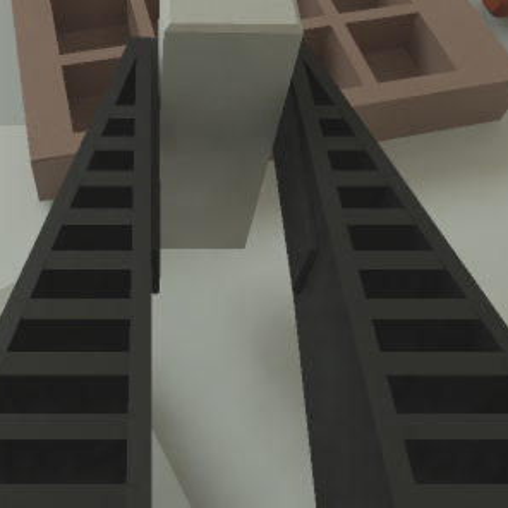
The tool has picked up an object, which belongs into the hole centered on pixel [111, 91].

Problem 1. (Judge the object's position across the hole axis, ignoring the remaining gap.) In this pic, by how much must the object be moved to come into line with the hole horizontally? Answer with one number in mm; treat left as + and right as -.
+17 mm
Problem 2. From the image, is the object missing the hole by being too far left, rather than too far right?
No
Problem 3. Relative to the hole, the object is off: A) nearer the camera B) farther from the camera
A
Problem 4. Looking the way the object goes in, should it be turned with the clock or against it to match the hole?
Against it
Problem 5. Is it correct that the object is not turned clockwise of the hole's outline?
No
